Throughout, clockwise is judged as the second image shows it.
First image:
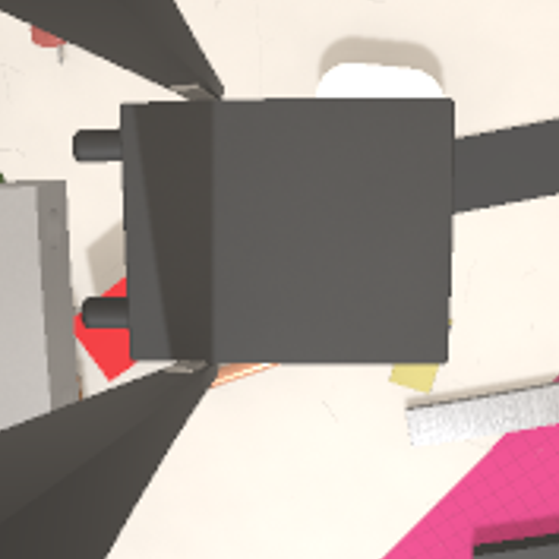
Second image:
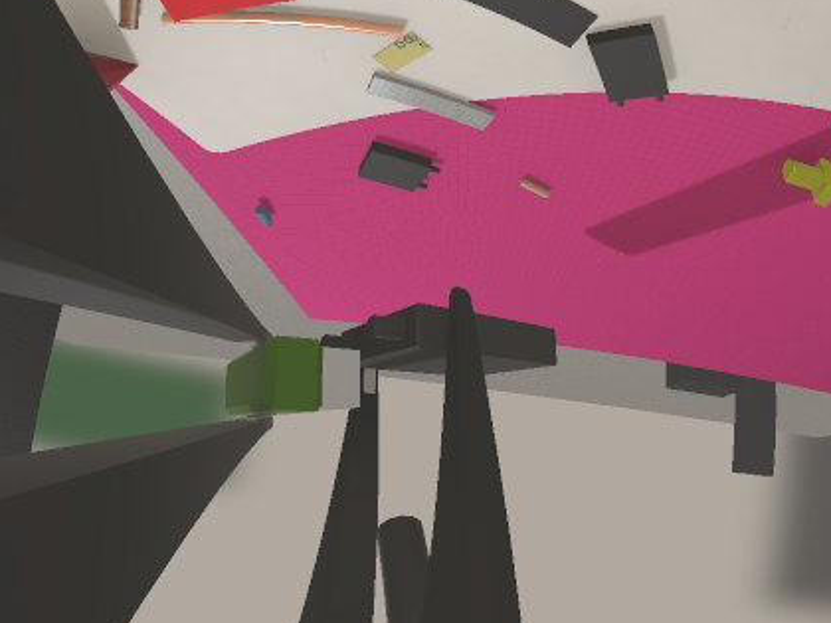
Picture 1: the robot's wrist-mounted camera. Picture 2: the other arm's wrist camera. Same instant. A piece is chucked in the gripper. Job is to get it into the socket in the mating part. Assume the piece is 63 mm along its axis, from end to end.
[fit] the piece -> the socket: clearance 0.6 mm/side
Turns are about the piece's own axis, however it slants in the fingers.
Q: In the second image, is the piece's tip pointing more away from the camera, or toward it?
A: toward
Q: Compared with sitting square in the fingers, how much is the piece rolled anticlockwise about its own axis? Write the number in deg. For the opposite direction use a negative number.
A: -9
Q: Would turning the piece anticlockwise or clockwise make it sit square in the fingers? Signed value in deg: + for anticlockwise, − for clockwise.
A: 9
